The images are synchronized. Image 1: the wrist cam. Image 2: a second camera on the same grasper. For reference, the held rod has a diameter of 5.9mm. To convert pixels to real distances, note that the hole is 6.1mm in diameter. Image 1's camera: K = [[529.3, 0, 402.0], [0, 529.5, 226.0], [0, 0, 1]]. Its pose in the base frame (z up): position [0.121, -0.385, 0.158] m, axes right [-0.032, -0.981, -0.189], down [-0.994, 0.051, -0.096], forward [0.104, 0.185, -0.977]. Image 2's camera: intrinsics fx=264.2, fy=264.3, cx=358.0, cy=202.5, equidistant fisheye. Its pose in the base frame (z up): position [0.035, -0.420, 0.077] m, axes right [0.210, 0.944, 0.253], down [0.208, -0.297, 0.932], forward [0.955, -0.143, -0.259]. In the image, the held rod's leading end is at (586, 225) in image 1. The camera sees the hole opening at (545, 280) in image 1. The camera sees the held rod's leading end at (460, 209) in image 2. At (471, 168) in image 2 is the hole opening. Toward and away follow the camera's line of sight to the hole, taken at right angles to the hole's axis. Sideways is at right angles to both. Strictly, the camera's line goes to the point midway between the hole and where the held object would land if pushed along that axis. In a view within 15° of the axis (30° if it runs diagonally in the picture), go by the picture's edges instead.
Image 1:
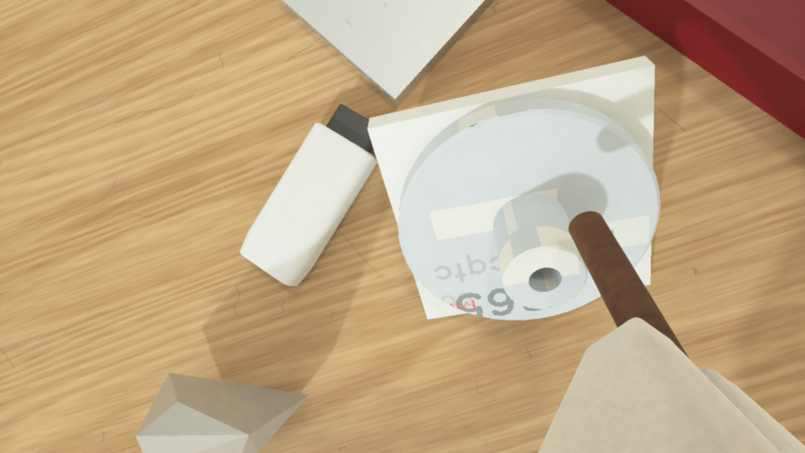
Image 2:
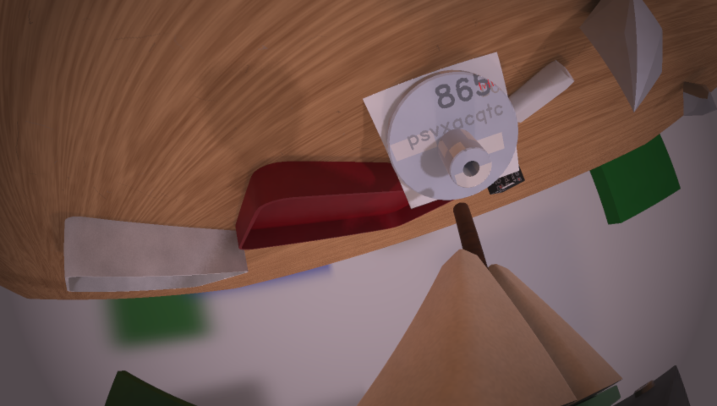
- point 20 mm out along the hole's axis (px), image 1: (568, 364)
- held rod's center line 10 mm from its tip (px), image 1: (607, 264)
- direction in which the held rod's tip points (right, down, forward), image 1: [-0.06, -0.60, 0.80]
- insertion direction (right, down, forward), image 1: [0.03, -0.58, 0.81]
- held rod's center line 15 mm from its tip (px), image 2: (469, 237)
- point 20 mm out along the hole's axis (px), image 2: (493, 203)
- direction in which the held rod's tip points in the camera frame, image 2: [0.13, -0.57, 0.81]
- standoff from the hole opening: 2.7 mm
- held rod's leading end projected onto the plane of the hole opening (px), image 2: (459, 204)
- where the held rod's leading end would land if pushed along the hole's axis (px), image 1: (582, 216)
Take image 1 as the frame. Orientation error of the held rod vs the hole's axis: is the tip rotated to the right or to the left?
left
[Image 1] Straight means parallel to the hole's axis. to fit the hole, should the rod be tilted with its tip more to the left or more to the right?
right
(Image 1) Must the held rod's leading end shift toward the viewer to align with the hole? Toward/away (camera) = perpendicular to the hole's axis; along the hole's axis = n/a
no
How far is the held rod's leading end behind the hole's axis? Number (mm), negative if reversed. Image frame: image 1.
-11.7
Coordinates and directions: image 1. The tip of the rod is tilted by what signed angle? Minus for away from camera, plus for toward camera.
+3°
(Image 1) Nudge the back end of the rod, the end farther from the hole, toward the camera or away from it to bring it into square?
Toward the camera
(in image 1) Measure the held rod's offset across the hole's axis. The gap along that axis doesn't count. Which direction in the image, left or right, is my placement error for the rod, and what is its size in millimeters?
Right, 9.7 mm
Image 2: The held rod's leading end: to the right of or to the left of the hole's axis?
left
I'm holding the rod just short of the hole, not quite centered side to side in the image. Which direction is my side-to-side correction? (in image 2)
Rightward.
